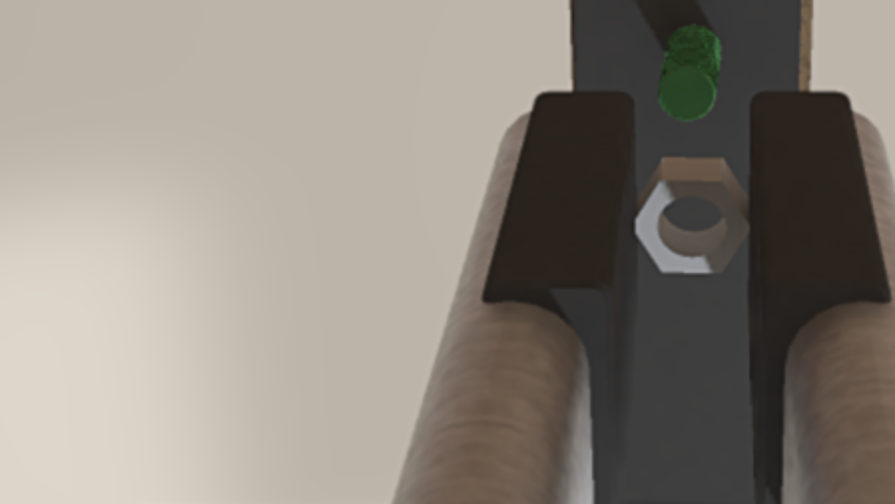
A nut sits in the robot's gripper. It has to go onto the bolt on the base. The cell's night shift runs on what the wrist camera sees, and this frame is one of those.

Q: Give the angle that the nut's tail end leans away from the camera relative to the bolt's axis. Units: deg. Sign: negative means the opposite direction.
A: +1

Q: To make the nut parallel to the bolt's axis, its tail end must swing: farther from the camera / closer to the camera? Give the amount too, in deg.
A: closer, 1°

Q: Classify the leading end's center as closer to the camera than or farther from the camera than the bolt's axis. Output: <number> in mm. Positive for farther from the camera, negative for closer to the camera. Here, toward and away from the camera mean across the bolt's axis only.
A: +6.2

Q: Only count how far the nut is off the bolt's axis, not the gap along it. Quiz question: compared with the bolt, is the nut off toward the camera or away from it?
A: Away from it

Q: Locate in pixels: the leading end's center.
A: (693, 202)

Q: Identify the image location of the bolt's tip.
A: (686, 94)

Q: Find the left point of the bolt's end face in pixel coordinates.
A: (657, 90)

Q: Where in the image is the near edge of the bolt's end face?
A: (690, 67)

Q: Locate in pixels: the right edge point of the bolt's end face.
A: (715, 98)

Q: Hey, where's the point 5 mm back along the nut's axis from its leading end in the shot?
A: (691, 226)

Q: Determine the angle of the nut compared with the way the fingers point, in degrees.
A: 3°

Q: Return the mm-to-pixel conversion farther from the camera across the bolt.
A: 9.3

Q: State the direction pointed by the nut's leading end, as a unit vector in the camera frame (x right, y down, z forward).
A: [0.03, -0.42, 0.91]

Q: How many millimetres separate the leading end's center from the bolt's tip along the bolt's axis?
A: 11.3 mm

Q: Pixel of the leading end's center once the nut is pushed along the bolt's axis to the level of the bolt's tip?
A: (700, 153)

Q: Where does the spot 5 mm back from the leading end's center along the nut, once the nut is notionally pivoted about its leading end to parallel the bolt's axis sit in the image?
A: (690, 225)

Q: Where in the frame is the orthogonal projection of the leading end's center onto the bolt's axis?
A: (679, 139)
